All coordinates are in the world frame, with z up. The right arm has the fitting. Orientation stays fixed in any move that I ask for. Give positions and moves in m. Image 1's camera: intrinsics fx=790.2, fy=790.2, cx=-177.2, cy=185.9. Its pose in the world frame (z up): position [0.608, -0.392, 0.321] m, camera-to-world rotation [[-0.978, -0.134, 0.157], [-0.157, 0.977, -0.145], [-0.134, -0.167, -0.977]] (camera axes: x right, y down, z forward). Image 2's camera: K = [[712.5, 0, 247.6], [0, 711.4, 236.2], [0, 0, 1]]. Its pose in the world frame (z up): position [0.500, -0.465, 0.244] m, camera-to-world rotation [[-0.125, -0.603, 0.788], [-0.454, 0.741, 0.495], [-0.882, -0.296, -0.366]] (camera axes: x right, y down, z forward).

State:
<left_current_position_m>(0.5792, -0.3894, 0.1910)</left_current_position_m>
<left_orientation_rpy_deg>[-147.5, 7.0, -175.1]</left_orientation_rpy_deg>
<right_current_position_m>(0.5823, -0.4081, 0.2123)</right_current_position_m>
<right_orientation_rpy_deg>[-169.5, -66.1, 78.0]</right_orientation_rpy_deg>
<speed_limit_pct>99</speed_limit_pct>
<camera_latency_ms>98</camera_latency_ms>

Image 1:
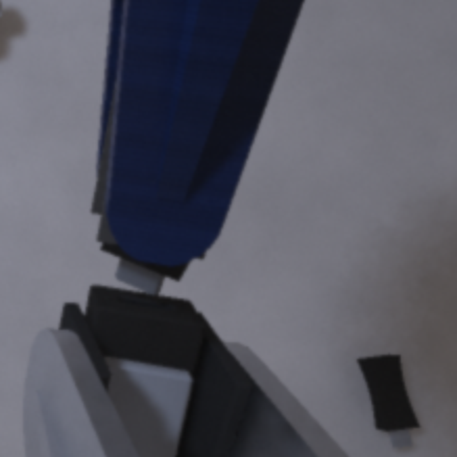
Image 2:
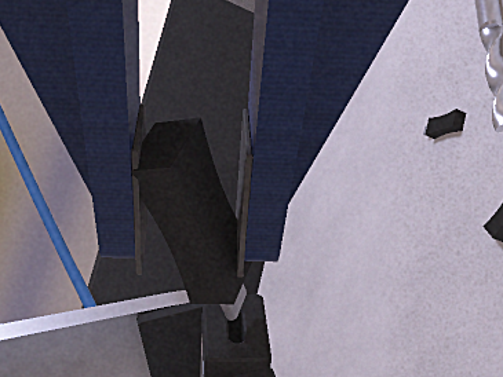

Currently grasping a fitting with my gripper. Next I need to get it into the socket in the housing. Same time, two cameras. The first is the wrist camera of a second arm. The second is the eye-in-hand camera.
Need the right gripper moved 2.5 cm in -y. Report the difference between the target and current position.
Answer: (0.0000, -0.0250, 0.0000)
